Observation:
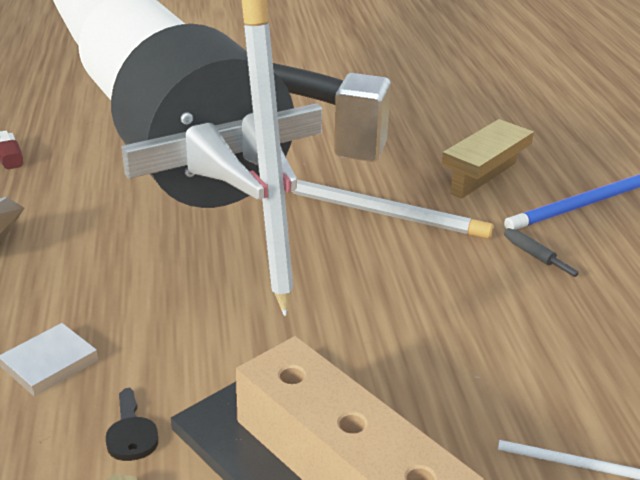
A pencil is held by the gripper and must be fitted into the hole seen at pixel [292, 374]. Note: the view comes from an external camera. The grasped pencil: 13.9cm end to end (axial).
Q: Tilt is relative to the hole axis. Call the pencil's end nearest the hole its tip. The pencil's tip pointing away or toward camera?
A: toward

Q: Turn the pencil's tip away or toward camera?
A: away

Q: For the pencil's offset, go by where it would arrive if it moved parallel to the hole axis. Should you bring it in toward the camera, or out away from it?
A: In toward the camera
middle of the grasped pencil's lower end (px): (285, 315)
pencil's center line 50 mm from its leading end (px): (274, 208)
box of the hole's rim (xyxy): [279, 366, 304, 382]
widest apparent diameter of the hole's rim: 24 px
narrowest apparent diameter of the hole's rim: 16 px
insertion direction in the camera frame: [-0.03, 0.83, 0.56]
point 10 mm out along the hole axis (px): (292, 355)
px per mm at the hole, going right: 2.4
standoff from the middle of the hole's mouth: 8 mm
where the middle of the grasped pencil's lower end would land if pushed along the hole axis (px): (285, 329)
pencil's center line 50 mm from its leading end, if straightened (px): (285, 217)
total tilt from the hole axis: 10°
